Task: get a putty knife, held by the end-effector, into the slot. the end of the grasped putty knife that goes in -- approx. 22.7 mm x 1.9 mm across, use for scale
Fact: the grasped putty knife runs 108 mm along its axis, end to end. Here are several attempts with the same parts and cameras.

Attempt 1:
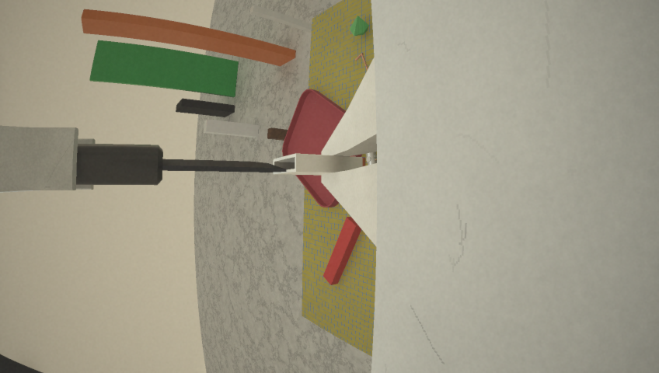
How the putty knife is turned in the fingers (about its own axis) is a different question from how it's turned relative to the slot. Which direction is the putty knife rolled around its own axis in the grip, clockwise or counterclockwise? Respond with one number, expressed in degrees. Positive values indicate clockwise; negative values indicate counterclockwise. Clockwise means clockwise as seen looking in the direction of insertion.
11
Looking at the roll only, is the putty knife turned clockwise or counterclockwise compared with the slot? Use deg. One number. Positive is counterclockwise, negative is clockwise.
-11
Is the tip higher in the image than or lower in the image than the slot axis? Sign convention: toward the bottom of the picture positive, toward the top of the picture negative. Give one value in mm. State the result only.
1.1
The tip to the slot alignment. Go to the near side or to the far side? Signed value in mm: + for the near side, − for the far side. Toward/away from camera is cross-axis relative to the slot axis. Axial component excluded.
7.0
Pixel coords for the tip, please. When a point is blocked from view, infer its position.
(276, 167)
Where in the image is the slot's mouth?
(283, 164)
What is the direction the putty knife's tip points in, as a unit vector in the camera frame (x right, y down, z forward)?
[0.85, 0.00, 0.53]
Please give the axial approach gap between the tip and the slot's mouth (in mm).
0.8

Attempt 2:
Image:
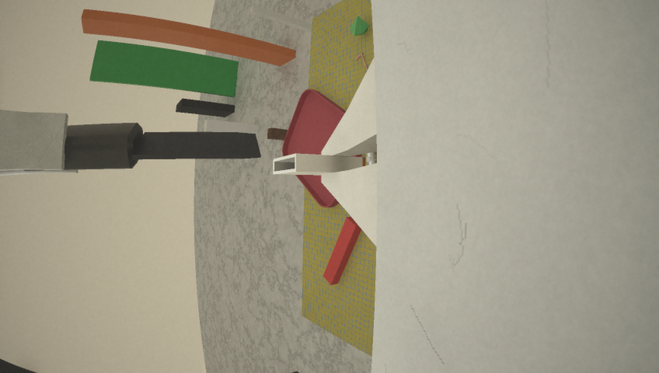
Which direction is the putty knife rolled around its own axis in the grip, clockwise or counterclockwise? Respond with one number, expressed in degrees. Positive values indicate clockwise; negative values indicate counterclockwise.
31
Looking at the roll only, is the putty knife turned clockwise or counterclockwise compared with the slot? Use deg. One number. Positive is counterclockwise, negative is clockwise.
-32
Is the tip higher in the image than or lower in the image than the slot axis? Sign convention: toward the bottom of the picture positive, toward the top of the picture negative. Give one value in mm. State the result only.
-8.0
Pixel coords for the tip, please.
(257, 144)
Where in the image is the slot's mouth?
(283, 164)
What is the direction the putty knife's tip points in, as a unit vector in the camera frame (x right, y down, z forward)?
[0.94, -0.01, 0.35]
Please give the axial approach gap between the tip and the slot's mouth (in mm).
11.8

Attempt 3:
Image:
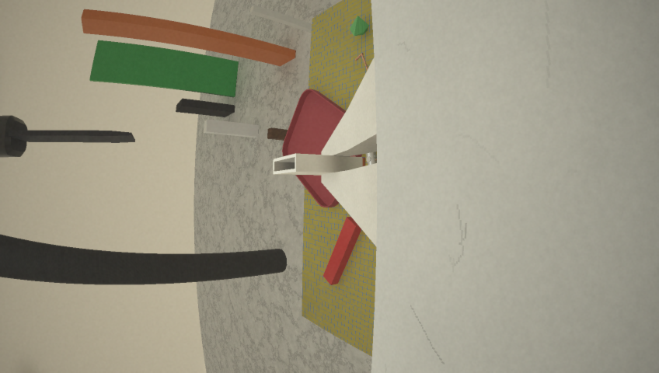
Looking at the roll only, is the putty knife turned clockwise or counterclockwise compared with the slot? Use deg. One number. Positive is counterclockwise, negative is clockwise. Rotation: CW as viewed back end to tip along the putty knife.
-2
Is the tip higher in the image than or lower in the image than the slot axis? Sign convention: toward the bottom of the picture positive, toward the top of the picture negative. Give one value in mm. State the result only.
-9.3
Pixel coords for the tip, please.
(133, 137)
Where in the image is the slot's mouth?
(283, 164)
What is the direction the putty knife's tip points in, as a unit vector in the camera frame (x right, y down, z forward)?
[0.84, 0.00, 0.54]
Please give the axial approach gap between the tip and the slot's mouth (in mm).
63.2

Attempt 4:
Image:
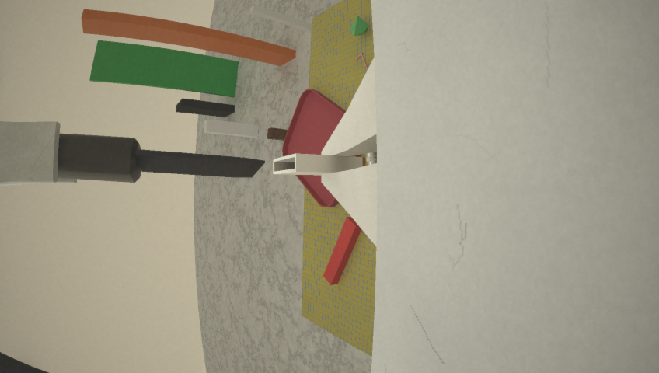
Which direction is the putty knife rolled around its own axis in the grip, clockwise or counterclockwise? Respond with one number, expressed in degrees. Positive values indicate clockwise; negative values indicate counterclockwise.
-13
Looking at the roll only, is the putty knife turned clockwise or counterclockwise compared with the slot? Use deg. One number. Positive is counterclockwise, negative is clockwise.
13
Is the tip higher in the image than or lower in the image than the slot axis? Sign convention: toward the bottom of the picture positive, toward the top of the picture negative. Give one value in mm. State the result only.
2.4
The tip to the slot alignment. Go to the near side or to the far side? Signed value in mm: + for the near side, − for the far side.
2.9
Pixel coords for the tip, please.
(257, 169)
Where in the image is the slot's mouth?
(283, 164)
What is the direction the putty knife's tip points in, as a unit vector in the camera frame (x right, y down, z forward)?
[0.89, 0.06, 0.46]
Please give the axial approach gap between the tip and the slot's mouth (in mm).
10.6

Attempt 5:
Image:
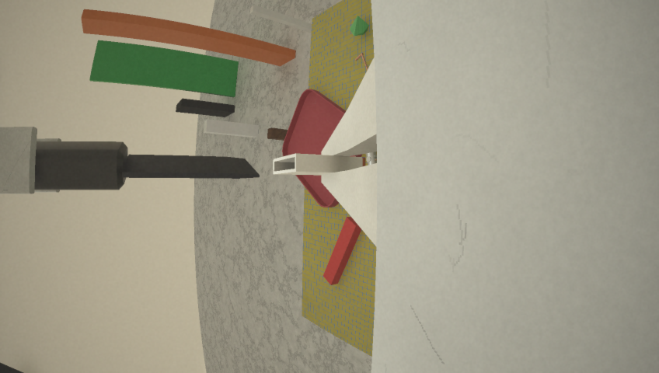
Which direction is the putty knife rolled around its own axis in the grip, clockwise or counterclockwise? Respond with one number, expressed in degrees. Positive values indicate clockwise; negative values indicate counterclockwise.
21
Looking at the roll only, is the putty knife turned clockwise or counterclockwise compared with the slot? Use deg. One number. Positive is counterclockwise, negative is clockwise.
-21
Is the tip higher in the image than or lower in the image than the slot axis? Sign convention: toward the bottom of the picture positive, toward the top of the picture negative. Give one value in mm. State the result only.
1.4
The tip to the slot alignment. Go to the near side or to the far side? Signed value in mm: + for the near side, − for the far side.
-2.5
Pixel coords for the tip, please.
(251, 167)
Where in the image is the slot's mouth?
(283, 164)
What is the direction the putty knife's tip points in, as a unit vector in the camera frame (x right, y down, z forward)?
[0.85, 0.00, 0.52]
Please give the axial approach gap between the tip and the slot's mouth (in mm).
14.9
